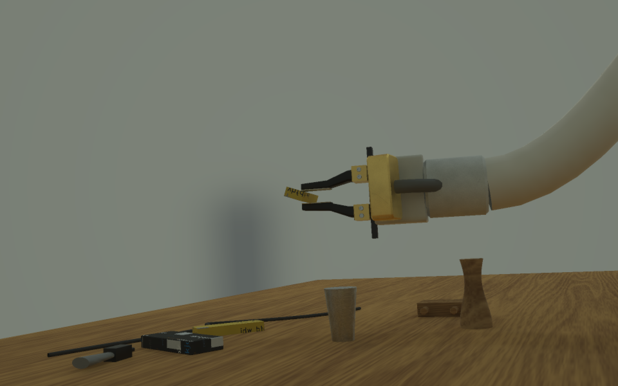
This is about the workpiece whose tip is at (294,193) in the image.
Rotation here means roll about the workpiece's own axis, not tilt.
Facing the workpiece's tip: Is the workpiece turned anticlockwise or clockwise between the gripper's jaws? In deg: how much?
20° clockwise
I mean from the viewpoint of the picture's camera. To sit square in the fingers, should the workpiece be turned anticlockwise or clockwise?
Anticlockwise
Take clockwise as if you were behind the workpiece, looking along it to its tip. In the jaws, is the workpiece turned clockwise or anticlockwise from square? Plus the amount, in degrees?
20° anticlockwise
